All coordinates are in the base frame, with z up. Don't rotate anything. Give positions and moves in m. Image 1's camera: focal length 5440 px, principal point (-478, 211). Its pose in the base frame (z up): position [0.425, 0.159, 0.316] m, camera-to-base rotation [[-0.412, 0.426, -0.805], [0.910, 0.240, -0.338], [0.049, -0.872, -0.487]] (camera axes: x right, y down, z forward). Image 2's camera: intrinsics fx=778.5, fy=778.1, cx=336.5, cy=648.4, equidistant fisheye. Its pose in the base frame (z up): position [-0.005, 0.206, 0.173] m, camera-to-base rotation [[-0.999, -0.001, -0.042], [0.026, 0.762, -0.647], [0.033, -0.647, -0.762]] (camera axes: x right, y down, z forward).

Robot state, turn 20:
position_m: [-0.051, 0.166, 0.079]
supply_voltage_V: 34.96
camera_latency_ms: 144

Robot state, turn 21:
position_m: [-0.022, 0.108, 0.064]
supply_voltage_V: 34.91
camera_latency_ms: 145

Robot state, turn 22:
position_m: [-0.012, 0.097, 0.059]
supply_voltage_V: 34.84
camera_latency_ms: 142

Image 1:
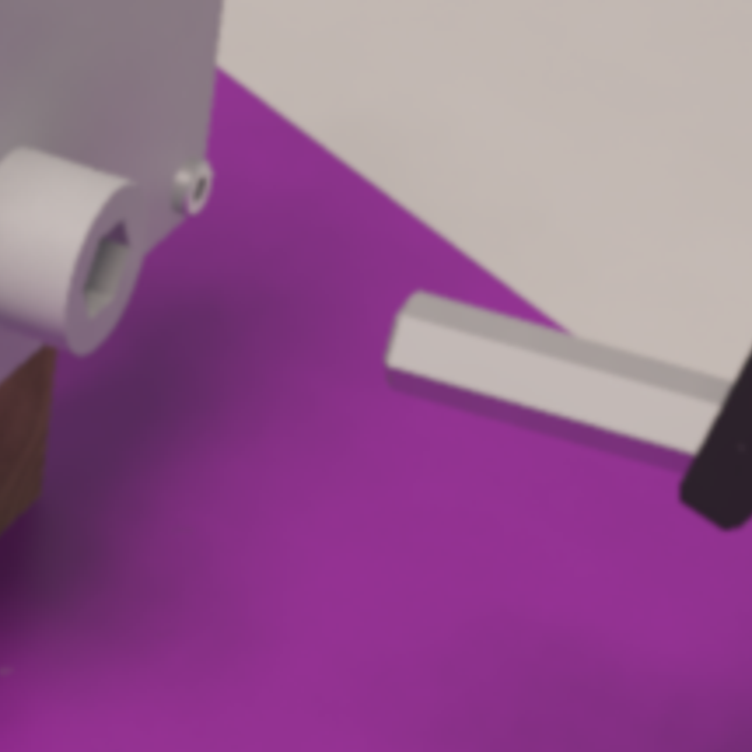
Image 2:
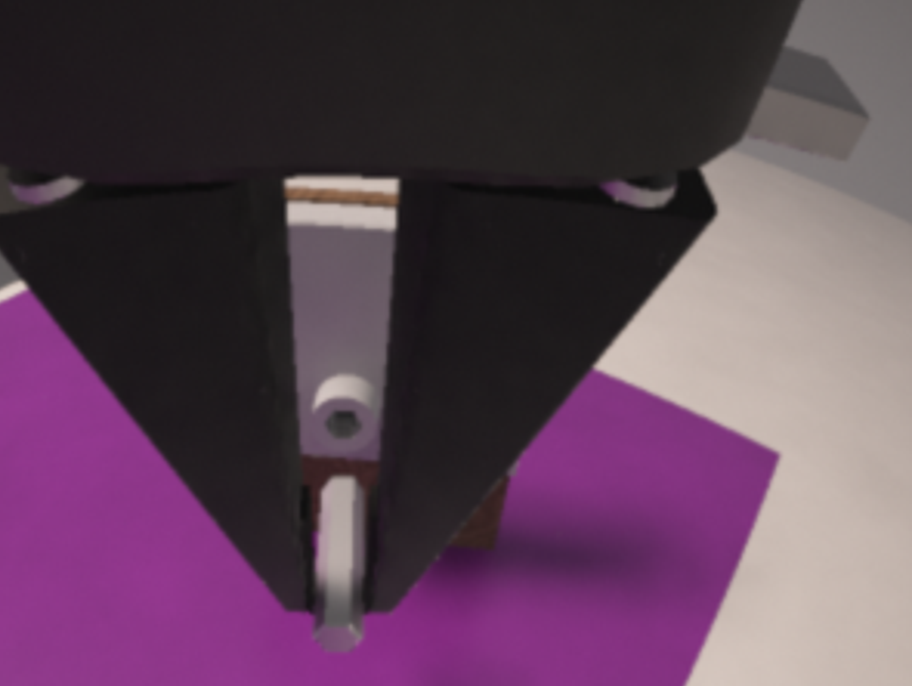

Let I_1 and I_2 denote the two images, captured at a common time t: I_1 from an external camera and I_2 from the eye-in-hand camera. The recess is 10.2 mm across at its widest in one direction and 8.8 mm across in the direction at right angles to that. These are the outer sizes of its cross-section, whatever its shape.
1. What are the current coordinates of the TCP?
[-0.012, 0.097, 0.059]

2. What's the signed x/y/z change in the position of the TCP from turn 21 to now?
[0.010, -0.011, -0.005]
